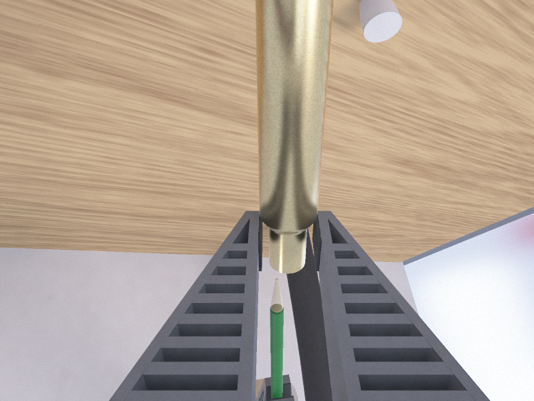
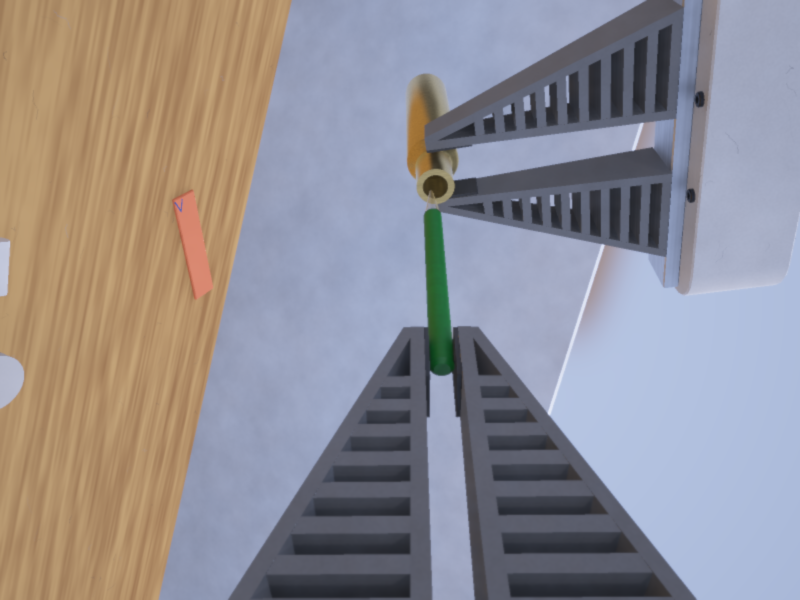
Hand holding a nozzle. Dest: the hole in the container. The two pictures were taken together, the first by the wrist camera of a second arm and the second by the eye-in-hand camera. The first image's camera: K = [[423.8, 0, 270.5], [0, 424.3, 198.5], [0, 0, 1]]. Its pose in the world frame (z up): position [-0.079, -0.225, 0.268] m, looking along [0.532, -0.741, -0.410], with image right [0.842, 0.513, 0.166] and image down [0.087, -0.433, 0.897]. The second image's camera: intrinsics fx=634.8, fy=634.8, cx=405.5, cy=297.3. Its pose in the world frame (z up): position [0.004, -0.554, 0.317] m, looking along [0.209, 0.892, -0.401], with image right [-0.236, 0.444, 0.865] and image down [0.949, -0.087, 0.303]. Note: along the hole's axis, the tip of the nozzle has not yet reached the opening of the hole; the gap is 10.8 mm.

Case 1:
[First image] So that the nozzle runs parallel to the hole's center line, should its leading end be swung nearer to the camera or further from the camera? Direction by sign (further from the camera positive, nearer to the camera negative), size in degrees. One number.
1
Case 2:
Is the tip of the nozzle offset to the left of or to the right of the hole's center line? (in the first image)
Left
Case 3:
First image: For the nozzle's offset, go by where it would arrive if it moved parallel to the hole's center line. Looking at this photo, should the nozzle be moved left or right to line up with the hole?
It should be moved right.
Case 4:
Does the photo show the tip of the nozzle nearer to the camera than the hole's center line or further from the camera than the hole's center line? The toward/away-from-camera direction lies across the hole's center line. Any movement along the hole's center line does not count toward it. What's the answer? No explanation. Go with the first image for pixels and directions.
Further
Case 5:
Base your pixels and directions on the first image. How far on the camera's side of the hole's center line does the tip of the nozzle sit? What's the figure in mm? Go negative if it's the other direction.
-1.3
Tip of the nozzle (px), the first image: [276, 279]
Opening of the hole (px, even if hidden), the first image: [286, 260]
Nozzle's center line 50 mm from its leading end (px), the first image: [276, 357]
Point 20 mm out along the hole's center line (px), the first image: [285, 298]
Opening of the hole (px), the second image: [435, 186]
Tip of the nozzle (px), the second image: [431, 191]
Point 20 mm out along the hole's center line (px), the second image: [438, 213]
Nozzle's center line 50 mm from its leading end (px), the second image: [436, 274]
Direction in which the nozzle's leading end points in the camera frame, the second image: [0.00, -0.58, 0.81]
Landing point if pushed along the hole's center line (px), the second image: [429, 178]
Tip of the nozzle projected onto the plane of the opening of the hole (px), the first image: [277, 258]
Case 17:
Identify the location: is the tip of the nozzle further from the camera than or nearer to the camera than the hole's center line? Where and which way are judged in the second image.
Nearer
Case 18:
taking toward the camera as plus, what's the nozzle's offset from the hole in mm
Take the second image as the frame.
+3.5 mm
